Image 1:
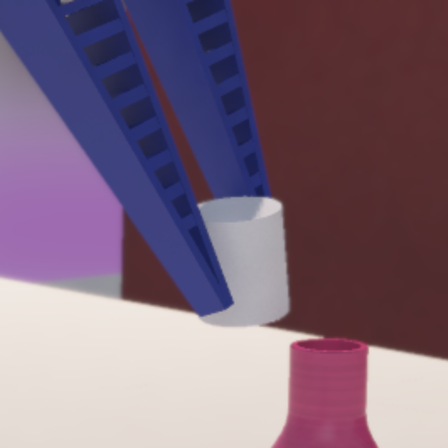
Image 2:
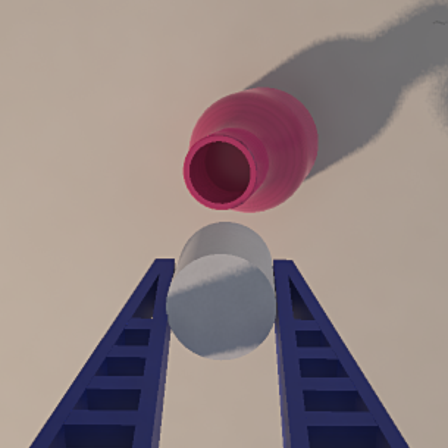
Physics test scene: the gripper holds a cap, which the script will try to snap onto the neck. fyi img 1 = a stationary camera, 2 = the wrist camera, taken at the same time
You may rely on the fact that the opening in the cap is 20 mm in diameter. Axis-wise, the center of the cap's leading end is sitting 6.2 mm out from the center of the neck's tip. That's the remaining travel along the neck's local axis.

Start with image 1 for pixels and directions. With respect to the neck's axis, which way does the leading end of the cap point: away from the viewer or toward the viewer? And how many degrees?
10° away

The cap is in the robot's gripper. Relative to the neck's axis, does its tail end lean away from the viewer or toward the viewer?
toward

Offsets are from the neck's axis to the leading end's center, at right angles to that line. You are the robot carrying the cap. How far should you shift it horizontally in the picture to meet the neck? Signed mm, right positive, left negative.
+21.3 mm

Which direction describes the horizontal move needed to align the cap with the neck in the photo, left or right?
Right

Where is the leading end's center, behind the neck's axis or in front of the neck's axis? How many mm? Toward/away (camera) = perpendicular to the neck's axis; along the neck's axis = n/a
7.0 mm behind

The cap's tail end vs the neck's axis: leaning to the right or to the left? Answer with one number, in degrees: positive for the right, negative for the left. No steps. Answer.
-6

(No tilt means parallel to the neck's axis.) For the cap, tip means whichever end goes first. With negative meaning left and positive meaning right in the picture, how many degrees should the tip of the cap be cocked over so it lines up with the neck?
-6°
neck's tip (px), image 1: (328, 345)
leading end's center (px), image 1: (243, 312)
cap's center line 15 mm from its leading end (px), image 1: (238, 255)
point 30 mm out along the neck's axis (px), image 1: (332, 223)
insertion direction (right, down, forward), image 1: [-0.02, 1.00, 0.09]
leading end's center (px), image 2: (225, 266)
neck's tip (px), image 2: (219, 172)
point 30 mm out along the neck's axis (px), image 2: (185, 196)
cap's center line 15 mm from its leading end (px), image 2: (223, 288)
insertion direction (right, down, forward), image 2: [0.20, -0.11, 0.97]
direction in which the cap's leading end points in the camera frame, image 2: [0.01, -0.12, 0.99]
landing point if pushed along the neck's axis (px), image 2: (231, 259)
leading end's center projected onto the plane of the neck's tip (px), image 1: (242, 337)

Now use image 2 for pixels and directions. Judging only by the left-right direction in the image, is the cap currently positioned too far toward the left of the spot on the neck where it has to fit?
No

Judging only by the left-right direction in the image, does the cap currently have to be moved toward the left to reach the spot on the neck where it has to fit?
Yes
